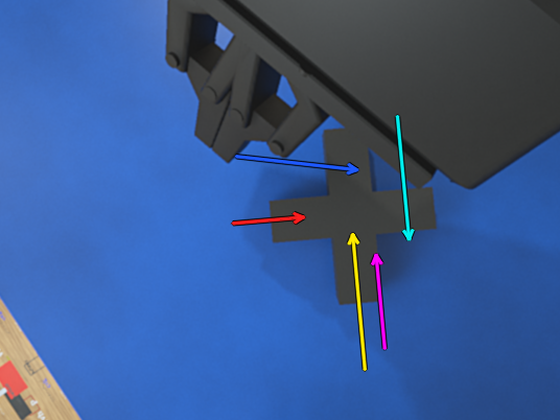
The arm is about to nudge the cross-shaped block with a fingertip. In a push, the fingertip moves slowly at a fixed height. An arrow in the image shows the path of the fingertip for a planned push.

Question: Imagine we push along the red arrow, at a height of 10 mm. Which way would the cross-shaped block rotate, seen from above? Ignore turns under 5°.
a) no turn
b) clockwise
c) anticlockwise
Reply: a
